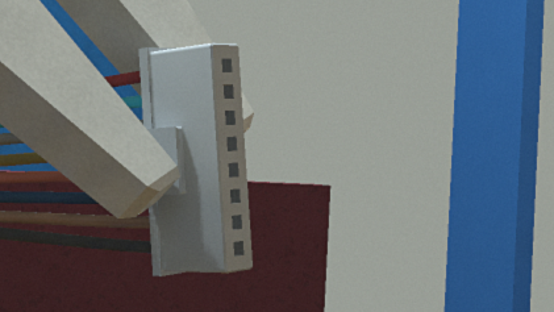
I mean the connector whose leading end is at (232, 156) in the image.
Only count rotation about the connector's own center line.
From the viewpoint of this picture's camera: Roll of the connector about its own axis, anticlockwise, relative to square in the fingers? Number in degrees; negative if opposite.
-22
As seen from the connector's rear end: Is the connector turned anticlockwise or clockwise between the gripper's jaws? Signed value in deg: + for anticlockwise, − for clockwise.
22
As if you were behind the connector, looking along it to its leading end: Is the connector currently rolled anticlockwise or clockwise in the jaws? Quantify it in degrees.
anticlockwise, 22 degrees
